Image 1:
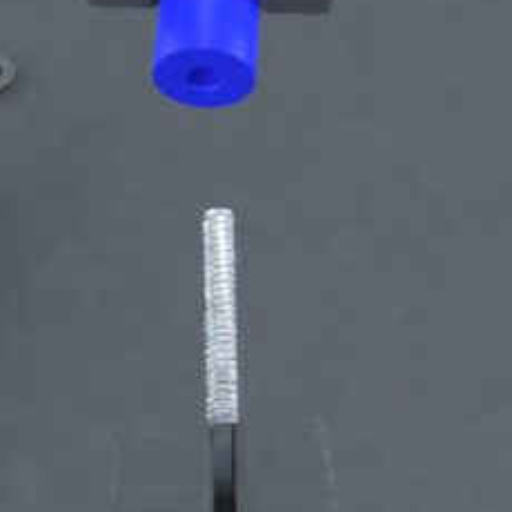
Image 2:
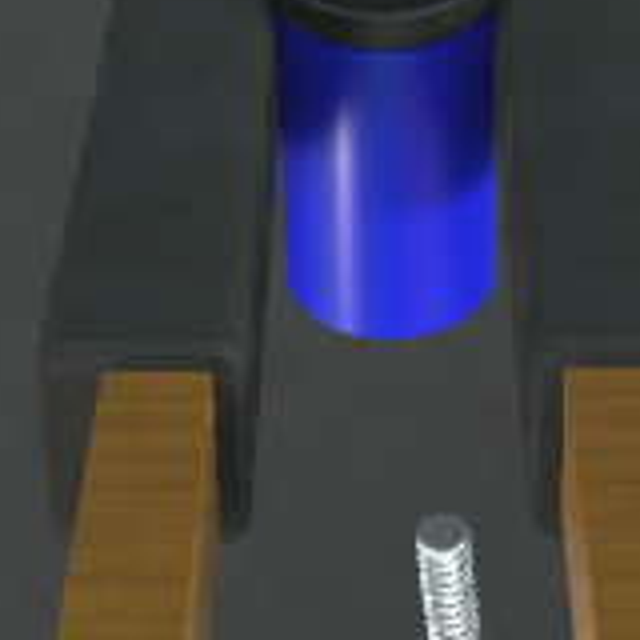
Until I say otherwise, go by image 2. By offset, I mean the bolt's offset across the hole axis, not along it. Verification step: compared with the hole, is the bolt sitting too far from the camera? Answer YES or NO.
NO
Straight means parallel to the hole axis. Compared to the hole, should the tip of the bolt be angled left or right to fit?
Right.
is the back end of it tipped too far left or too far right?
right
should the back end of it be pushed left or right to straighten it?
left
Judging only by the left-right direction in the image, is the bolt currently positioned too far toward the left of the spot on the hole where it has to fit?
No
